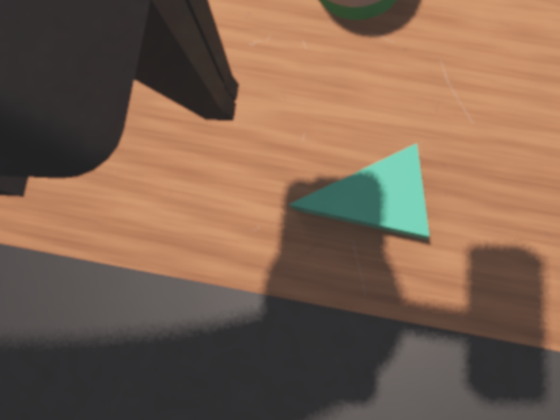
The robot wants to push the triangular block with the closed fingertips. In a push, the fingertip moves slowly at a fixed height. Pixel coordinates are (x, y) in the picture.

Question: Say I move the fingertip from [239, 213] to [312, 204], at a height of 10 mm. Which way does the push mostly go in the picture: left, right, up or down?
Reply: right

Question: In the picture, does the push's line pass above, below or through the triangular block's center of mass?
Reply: Through it

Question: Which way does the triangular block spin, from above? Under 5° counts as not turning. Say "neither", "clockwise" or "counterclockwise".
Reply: neither
